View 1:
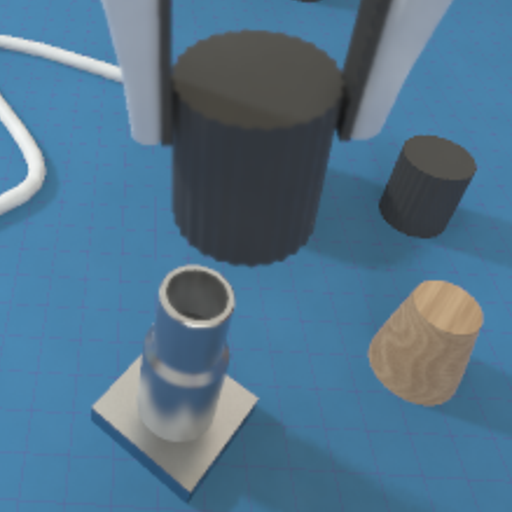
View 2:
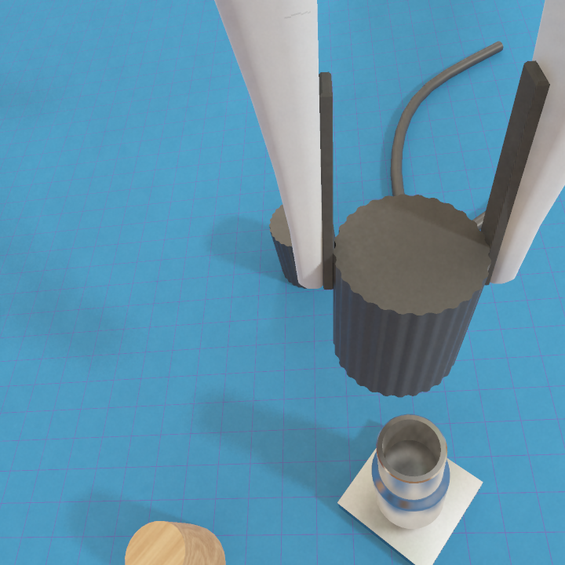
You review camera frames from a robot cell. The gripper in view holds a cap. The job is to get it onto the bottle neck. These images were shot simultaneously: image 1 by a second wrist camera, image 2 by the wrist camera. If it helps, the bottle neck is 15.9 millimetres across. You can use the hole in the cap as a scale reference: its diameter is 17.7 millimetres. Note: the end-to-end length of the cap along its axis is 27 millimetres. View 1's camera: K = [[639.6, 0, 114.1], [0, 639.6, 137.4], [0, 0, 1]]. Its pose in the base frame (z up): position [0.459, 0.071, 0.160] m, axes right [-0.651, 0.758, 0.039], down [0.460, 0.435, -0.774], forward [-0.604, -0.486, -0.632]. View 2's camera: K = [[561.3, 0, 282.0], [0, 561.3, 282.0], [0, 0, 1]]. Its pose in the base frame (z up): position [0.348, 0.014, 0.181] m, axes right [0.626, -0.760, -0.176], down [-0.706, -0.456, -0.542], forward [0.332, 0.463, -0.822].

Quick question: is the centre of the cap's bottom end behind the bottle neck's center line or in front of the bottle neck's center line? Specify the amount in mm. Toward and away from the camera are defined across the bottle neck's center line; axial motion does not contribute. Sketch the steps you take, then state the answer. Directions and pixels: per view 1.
View 1: lower end at (242, 210), bottle neck at (197, 294)
View 2: lower end at (394, 340), bottle neck at (411, 447)
Let g be the gap along the axis, d the offset away from view 1's camera, and s the offset to the right in view 1
s ≈ 4.8 mm
In view 1 it looks 14.6 mm out along the axis: 0.62 g + 0.79 d - 0.02 s = 14.6
In view 2 it looks 18.8 mm out along the axis: 0.29 g - 0.95 d + 0.09 s = 18.8
Solving: g = 34.8 mm, d = -8.7 mm
Answer: 8.7 mm in front

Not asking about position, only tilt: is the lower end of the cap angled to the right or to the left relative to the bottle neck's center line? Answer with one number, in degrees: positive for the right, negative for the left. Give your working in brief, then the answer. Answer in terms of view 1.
Lower end at (242, 210)
20 mm back along its center line: (251, 114)
If it were straight, that would be at (265, 111)
The difference has a component of 13.2 px to the left
At about 7.19 px/mm, that's 13.2 / 7.19 = 1.8 mm
Its top leans asin(1.8 / 20) = 5° that way, so its lower end points to the right
Answer: 5

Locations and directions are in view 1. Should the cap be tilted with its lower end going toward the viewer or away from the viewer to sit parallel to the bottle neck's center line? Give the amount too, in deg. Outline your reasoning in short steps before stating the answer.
If it were straight, the cap would be seen about 46° from end-on
It's seen about 43° from end-on
Its top leans 46 - 43 = 3° toward the viewer, so its lower end points away from the viewer
Answer: 3° toward

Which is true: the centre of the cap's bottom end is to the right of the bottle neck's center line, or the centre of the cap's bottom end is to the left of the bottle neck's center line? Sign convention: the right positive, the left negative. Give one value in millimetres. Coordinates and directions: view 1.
4.8

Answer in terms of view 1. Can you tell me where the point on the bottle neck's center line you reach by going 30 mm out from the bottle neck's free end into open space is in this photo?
(217, 190)

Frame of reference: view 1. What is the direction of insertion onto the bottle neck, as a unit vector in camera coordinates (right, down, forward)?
[-0.04, 0.77, 0.63]

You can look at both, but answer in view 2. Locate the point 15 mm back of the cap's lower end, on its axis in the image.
(402, 295)

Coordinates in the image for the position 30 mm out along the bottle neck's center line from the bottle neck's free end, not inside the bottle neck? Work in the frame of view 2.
(413, 398)

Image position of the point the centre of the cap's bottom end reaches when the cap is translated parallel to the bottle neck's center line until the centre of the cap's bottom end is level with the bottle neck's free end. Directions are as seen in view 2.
(395, 407)

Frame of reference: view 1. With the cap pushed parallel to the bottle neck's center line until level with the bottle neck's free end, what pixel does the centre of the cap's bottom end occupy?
(213, 334)
